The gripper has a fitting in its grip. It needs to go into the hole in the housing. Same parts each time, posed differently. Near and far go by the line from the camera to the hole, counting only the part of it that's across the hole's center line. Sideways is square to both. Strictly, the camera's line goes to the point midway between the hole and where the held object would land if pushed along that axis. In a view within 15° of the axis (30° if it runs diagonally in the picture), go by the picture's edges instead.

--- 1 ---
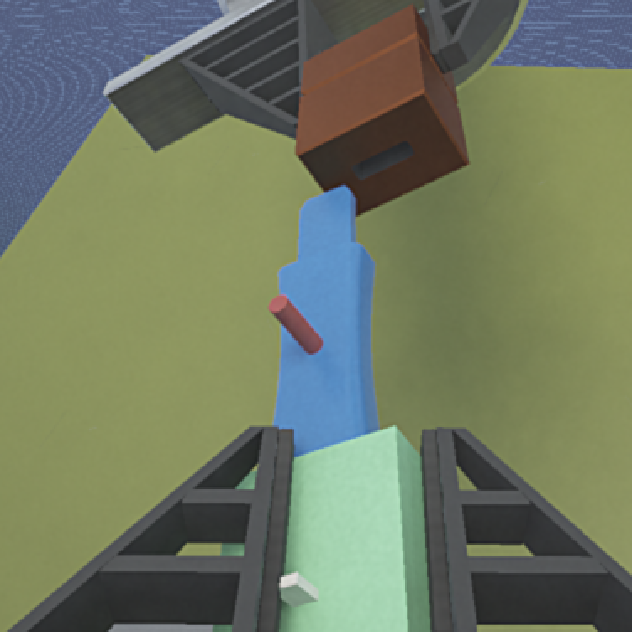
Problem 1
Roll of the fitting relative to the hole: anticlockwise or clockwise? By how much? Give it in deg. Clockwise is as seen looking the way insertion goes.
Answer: 3° clockwise
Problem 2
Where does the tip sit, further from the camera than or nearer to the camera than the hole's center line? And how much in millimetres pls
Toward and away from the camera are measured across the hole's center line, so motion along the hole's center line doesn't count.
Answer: 5.3 mm further
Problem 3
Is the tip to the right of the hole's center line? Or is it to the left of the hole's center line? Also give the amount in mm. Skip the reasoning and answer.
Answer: 8.3 mm left
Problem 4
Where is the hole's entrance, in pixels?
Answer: (383, 160)

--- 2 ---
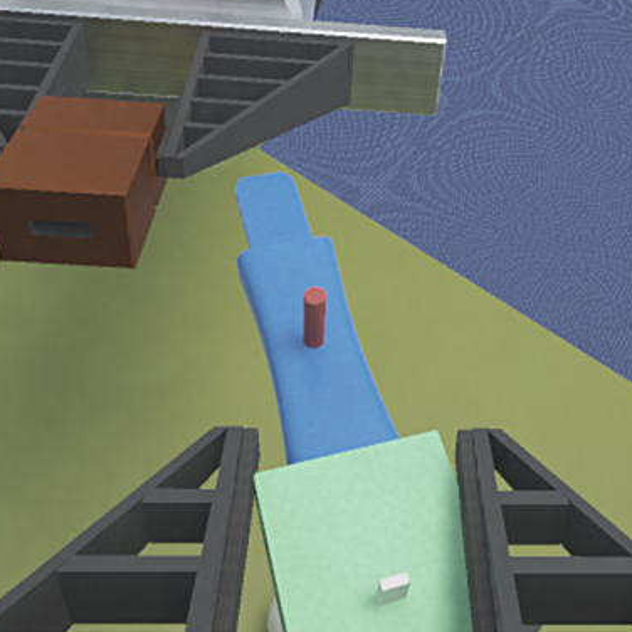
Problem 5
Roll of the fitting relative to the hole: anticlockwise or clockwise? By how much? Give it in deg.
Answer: 2° anticlockwise
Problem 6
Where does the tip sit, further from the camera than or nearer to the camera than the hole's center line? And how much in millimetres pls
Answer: 23.9 mm nearer
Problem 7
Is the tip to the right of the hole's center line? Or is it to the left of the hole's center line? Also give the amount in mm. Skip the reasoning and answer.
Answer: 25.1 mm right
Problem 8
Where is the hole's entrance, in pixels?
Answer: (60, 229)

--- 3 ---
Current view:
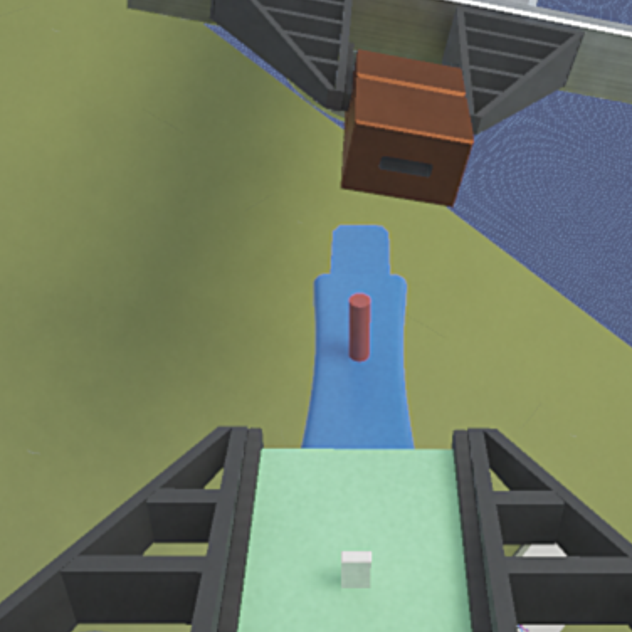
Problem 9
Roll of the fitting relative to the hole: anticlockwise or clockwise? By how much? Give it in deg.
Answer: 10° anticlockwise
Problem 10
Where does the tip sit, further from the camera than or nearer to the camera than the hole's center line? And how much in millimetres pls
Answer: 4.7 mm nearer
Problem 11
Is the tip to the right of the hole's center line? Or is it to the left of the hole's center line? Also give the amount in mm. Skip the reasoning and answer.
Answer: 7.8 mm left
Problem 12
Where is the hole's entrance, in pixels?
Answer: (406, 166)

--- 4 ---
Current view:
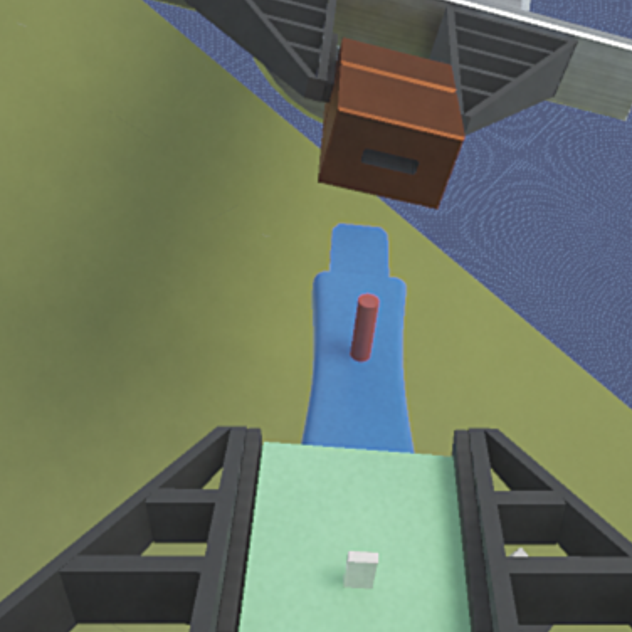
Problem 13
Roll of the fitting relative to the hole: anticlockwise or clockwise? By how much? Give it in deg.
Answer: 8° anticlockwise
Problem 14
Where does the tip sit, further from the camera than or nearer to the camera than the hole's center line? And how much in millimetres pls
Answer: 2.9 mm further
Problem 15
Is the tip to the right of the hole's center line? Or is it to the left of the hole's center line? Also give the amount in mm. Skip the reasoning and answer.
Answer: 5.0 mm left
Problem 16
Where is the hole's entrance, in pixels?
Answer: (390, 161)

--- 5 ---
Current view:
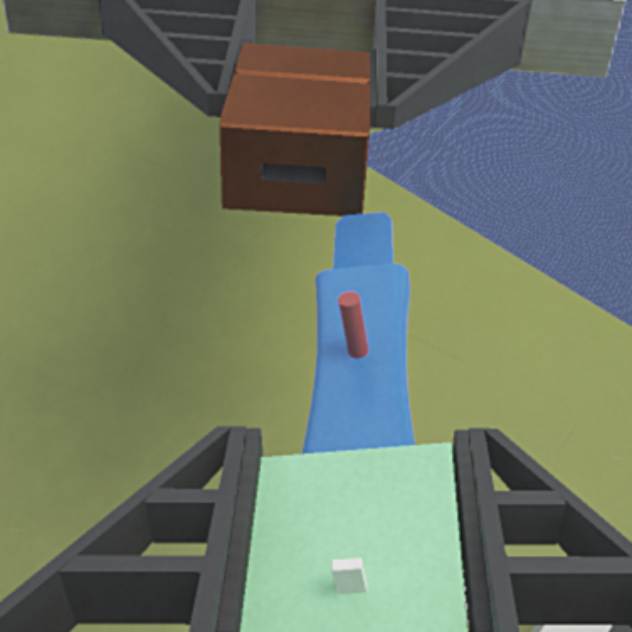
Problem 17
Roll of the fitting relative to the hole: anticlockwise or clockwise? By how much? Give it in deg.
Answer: 11° anticlockwise
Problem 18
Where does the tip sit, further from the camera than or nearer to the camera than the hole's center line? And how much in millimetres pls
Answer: 6.8 mm further
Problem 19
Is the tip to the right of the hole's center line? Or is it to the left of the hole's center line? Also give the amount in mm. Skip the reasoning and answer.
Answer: 11.1 mm right
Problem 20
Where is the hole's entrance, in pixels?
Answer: (293, 173)
